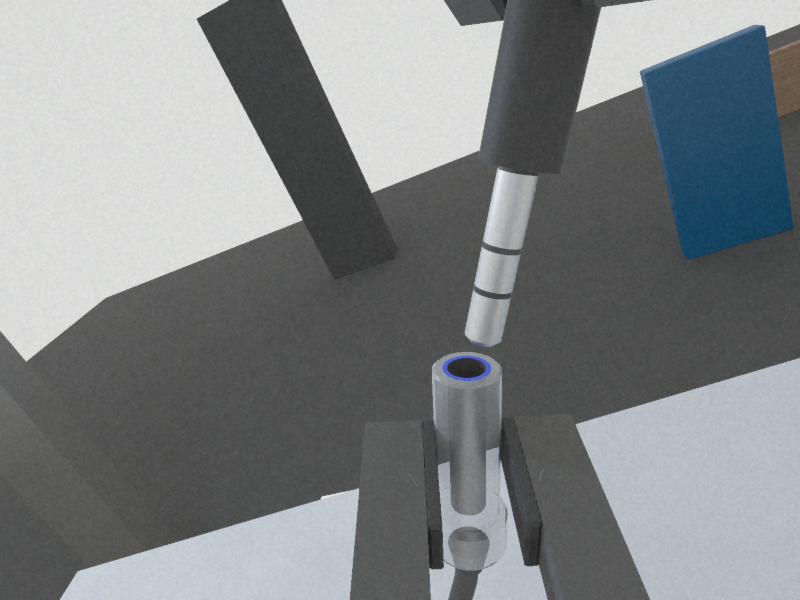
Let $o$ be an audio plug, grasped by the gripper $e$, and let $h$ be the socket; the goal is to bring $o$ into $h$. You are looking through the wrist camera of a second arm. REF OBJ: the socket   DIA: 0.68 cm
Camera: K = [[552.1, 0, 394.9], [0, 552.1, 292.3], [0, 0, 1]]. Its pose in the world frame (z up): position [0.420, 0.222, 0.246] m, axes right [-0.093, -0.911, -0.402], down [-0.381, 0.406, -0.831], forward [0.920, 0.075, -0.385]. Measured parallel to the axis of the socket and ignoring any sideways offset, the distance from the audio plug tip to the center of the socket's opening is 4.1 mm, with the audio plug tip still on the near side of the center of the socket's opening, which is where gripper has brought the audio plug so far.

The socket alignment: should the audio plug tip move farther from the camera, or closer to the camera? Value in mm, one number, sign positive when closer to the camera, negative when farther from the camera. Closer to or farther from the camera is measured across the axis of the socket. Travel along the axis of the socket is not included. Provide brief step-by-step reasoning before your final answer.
Tip at (481, 340), socket at (466, 367)
Gap along the axis ≈ 4.1 mm
Pushed straight in, it lands at (481, 361)
Its miss has a component of 6.4 px farther from the camera
Scale that way ≈ 2.94 px/mm
Offset = 6.4 / 2.94 = 2.2 mm
Answer: 2.2
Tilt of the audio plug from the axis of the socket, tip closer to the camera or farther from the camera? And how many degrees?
4° closer
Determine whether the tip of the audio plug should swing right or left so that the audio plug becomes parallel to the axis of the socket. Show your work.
Tip at (481, 340)
50 mm back along its center line: (549, 22)
If it were straight, that would be at (481, 18)
The difference has a component of 69.9 px right
At about 7.34 px/mm, that's 69.9 / 7.34 = 9.5 mm
Its tail end leans asin(9.5 / 50) = 11° that way, so its tip points left
Answer: Right
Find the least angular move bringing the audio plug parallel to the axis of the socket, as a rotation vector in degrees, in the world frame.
[-12, -1, -1]
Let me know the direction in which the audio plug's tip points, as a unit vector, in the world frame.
[-0.03, 0.53, -0.85]
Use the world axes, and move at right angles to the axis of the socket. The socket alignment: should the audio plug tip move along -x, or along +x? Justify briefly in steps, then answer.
Move right ≈ -2.6 mm, along [-0.22, -0.91, -0.34]
Move farther from the camera ≈ -2.2 mm, along [0.98, -0.21, -0.08]
x: -2.6 × -0.22 + -2.2 × 0.98 = -1.6 mm
Answer: -x
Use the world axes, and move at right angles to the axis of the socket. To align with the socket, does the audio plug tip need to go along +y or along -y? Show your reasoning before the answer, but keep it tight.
Move right ≈ -2.6 mm, along [-0.22, -0.91, -0.34]
Move farther from the camera ≈ -2.2 mm, along [0.98, -0.21, -0.08]
y: -2.6 × -0.91 + -2.2 × -0.21 = 2.8 mm
Answer: +y
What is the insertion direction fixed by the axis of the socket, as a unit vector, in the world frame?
[0.00, 0.35, -0.94]
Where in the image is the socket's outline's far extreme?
(466, 358)
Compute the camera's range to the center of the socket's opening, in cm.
9.7 cm
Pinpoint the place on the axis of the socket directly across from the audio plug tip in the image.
(466, 346)
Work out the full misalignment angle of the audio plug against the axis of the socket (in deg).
12
